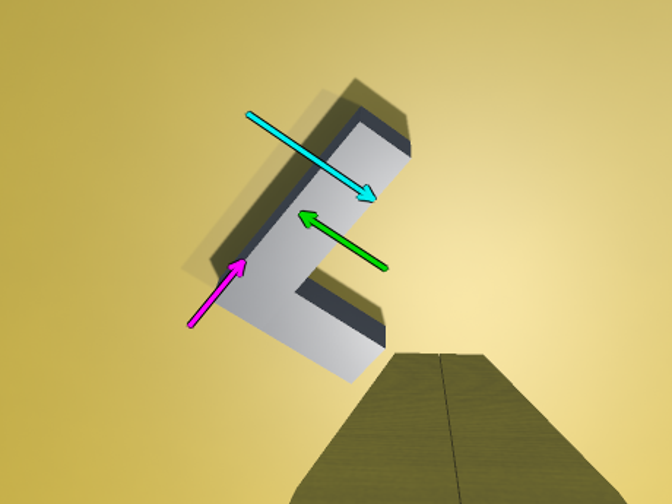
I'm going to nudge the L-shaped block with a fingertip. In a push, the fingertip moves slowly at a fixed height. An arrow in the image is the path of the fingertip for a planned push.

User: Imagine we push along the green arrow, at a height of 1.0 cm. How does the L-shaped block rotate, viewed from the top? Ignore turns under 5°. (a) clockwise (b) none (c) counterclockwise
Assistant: c
